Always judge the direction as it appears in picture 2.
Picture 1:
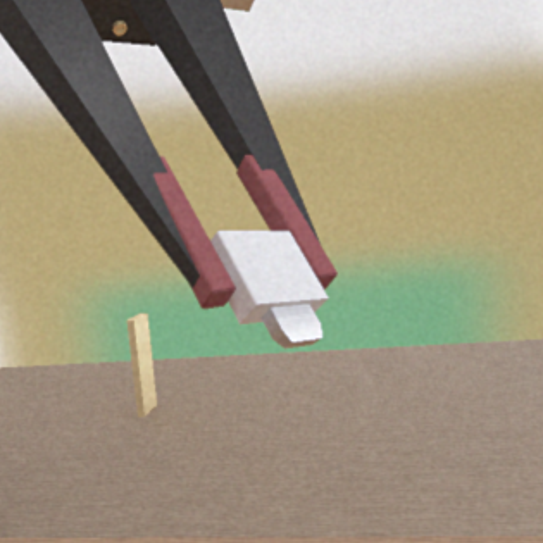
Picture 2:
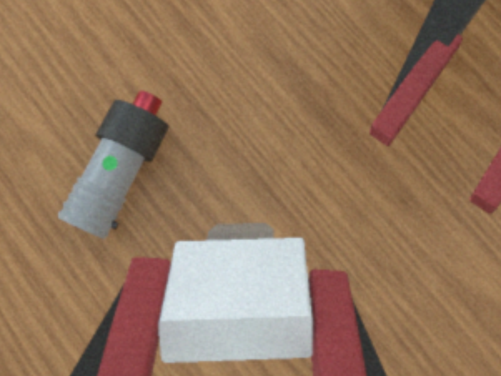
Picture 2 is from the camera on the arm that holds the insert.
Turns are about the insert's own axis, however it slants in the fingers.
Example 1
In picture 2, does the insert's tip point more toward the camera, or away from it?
Away
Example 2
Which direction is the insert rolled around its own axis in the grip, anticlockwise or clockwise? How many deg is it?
Anticlockwise, 7°
